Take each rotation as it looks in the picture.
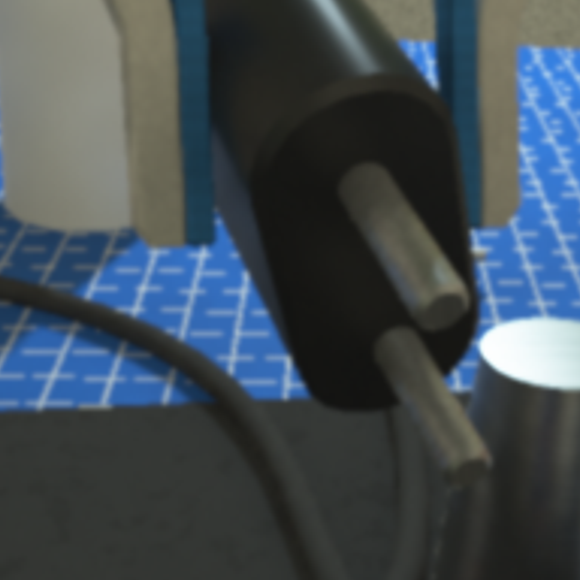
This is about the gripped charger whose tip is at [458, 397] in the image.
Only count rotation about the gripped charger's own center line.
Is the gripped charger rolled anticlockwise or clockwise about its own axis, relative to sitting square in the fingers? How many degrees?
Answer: 18° anticlockwise
